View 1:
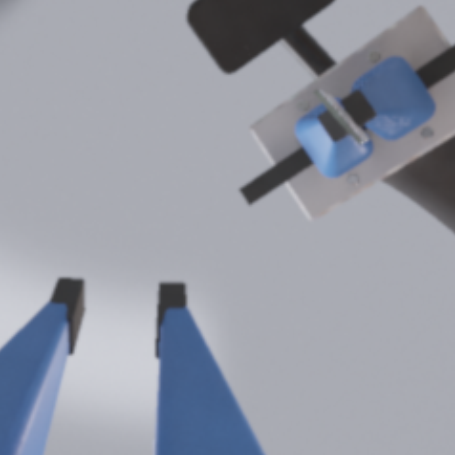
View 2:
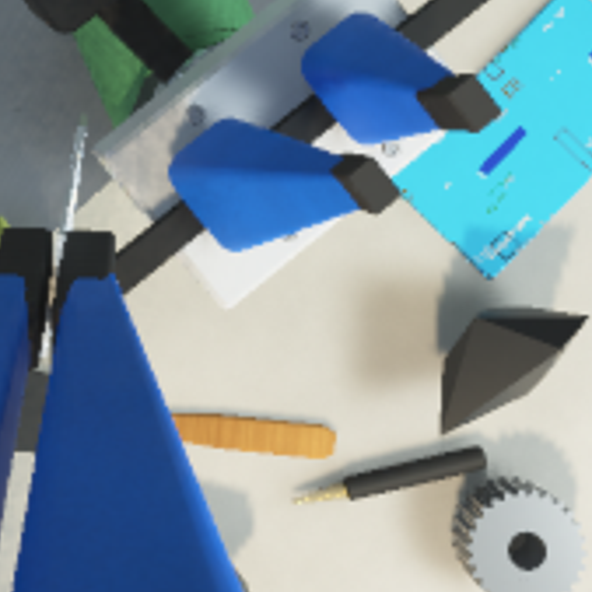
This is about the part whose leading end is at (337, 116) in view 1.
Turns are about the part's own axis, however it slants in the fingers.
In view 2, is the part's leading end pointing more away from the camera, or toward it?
away
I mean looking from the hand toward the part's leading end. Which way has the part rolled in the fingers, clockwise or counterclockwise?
clockwise
